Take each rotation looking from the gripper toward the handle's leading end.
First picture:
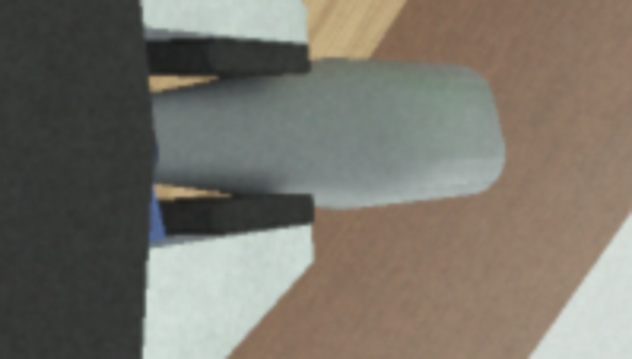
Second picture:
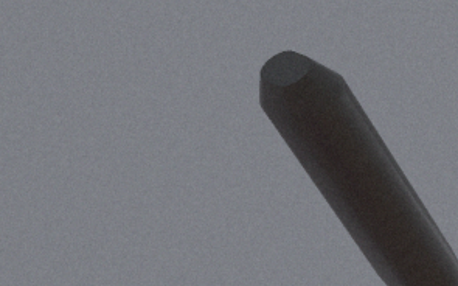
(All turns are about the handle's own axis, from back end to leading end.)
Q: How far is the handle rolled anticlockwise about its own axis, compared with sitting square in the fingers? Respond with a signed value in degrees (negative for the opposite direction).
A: 12
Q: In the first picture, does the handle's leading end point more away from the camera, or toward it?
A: Away
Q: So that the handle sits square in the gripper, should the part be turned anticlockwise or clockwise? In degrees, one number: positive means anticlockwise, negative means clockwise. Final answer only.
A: -12
